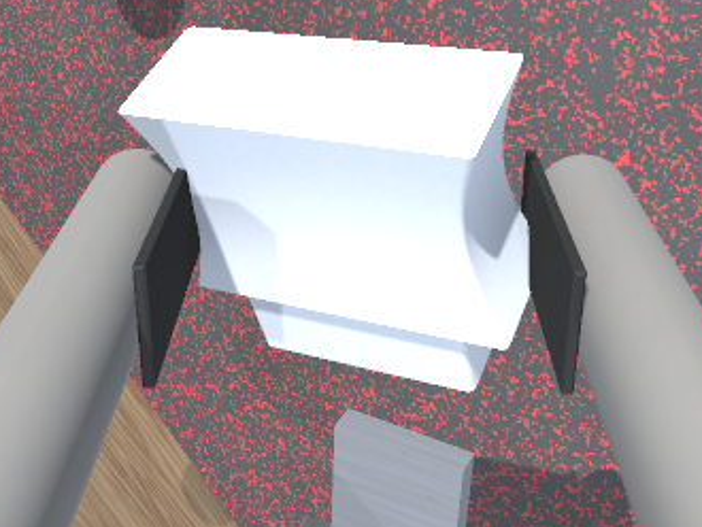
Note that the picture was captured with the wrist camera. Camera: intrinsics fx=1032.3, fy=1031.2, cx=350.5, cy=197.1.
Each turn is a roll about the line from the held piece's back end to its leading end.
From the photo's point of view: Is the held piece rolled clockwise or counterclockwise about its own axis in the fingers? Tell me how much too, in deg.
Clockwise, 23 degrees
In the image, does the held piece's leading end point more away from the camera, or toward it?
Away
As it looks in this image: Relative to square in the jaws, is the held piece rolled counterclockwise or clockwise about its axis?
Clockwise
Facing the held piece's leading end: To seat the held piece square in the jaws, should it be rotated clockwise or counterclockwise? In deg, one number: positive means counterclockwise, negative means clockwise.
-23
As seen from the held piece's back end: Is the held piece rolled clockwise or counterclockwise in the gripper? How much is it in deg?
Clockwise, 23 degrees
